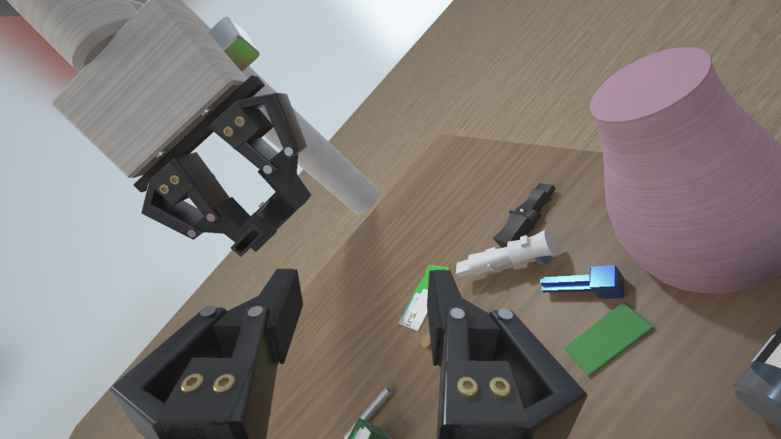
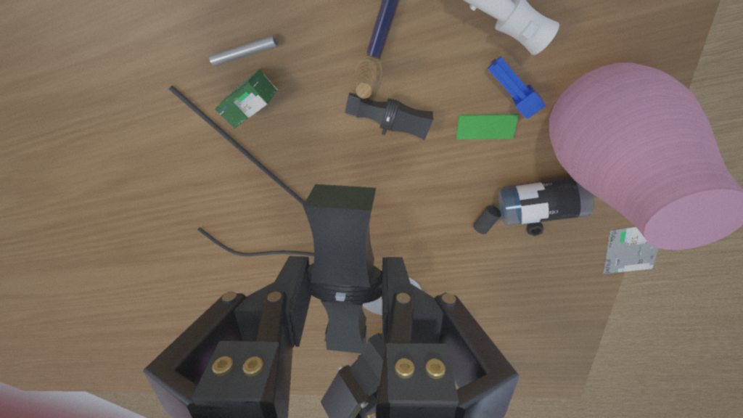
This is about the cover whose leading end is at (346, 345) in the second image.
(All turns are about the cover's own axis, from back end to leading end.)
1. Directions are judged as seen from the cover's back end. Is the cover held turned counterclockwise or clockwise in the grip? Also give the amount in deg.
Clockwise, 5°
